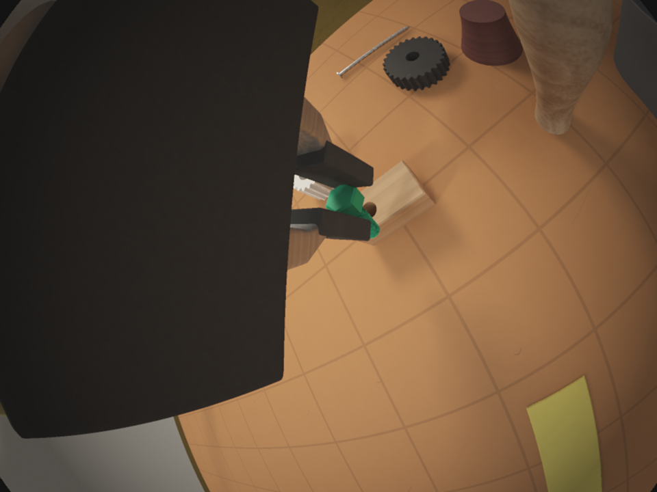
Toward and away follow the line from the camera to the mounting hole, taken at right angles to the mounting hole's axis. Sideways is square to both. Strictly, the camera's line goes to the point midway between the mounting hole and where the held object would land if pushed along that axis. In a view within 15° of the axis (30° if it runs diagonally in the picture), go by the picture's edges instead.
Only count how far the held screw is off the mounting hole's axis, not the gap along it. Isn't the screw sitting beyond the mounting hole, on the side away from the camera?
No
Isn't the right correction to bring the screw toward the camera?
No
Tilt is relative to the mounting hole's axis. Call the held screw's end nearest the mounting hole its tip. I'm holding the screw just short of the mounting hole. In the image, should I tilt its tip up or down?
Up
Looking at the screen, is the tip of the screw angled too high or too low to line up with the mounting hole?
Too low
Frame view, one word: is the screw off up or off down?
down
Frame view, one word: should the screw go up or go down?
up
